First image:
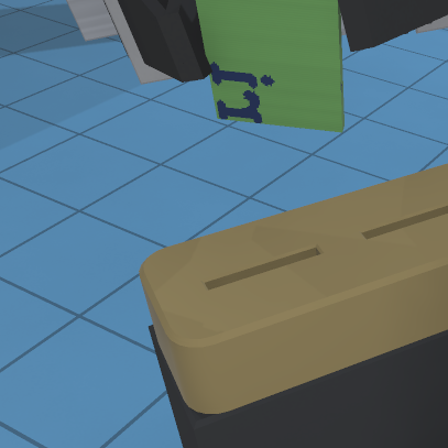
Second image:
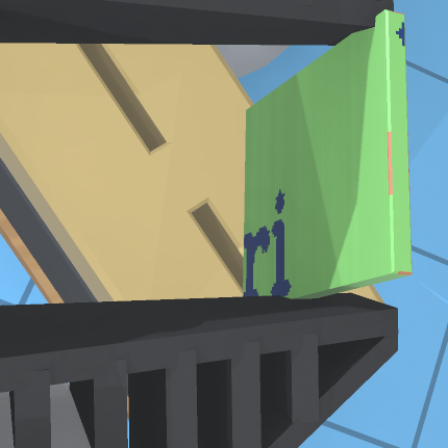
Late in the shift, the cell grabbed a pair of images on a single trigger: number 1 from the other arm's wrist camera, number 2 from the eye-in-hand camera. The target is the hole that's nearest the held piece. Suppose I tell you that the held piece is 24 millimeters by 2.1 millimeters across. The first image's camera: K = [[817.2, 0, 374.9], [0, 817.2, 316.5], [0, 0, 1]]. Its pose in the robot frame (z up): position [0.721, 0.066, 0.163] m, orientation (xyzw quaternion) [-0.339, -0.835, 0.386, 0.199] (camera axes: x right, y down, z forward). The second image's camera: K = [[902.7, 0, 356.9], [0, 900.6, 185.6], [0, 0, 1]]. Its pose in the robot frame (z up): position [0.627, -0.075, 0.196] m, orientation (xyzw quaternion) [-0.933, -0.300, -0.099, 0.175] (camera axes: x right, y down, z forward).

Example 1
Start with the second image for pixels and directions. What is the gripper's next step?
Swing the held piece's rear end 9° to the left and 3° toward the bottom of the picture, pivoting on its leading end. Roll it 36° anticlockwise, as seen from its rear end. Move the held piece 6.6 mm to the right and 5.3 mm toward the bottom of the picture. Then slide it straight in.

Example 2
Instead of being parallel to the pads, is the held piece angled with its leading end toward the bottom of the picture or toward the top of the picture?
down

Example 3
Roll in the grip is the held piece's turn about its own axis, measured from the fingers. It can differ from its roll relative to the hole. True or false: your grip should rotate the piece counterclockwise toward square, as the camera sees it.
True

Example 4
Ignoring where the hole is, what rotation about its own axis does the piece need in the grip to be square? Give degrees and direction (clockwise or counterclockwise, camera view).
8° counterclockwise
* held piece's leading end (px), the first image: (280, 122)
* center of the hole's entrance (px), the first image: (263, 266)
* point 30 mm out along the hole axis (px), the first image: (243, 136)
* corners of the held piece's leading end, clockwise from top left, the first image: (220, 112), (344, 126), (342, 133), (217, 119)
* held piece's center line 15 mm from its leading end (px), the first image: (273, 52)
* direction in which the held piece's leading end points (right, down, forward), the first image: [0.00, 0.62, 0.78]
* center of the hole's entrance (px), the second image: (245, 276)
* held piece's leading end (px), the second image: (251, 209)
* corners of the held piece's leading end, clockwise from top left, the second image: (245, 110), (261, 113), (258, 312), (241, 311)
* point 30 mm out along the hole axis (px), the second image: (306, 255)
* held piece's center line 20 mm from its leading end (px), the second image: (333, 169)
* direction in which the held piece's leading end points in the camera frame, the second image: [-0.50, 0.22, 0.84]
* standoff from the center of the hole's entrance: 29.5 mm
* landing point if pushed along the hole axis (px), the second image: (202, 239)
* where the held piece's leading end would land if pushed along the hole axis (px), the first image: (295, 249)

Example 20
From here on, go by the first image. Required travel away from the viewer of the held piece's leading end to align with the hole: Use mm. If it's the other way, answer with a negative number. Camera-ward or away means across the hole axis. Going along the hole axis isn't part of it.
-4.6
